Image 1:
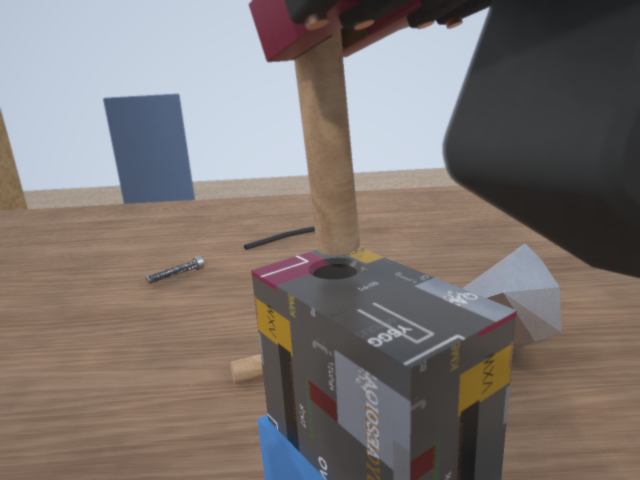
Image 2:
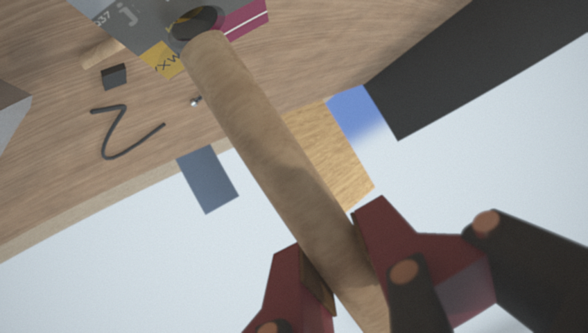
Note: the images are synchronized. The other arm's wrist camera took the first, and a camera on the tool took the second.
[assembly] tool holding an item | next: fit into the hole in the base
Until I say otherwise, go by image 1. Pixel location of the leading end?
x=338, y=246

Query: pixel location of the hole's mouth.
x=335, y=268

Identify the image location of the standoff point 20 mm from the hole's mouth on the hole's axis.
x=332, y=207

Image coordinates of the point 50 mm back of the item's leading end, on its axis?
x=320, y=81

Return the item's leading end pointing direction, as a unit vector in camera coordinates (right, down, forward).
[0.11, 0.93, 0.36]

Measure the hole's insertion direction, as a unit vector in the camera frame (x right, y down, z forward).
[0.05, 0.94, 0.35]

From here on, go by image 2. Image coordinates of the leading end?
x=202, y=48

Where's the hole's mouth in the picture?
x=197, y=27

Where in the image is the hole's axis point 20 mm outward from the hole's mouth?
x=229, y=83

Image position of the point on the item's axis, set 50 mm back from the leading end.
x=309, y=210

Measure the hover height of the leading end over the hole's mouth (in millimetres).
7 mm

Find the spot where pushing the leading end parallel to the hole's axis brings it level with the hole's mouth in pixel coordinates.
x=192, y=29

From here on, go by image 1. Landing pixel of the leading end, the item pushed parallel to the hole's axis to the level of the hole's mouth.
x=339, y=267

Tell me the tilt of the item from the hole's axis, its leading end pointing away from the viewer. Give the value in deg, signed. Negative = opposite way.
+1

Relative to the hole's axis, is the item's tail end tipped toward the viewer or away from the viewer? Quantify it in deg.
Toward, 1°

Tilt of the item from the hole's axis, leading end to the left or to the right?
Right

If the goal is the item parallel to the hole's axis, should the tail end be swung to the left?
No
